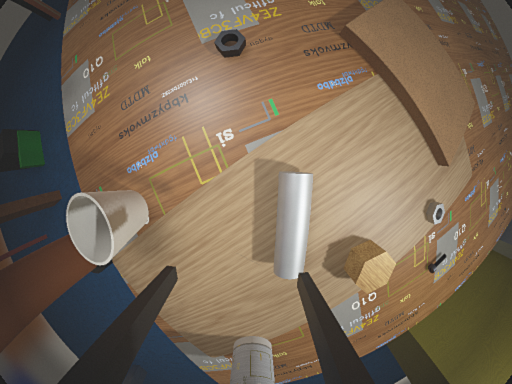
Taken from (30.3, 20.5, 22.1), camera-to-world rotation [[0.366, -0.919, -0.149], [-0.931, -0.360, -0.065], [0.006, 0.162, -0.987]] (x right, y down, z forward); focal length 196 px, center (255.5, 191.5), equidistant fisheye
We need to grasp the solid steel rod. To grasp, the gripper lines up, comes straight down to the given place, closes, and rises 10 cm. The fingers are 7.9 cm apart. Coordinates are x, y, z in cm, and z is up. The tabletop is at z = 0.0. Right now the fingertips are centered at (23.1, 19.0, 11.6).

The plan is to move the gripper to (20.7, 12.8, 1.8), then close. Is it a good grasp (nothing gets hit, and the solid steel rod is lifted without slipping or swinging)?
No.
